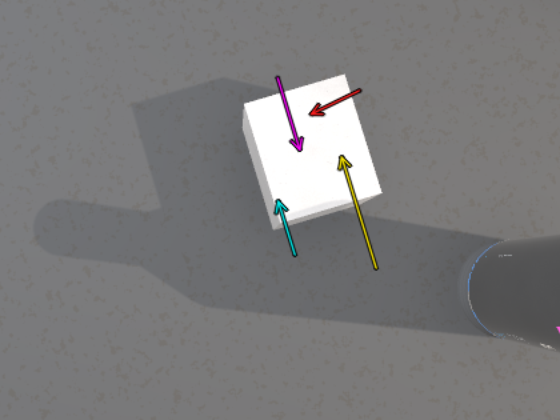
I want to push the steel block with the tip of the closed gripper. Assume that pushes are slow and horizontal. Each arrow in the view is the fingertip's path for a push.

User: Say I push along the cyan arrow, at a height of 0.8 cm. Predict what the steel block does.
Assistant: It slides, and turns clockwise by about 15° (seen from above).

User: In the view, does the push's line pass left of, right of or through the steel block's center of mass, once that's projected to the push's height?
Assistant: Left of it

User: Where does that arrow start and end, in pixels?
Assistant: From [295, 255] to [278, 201]
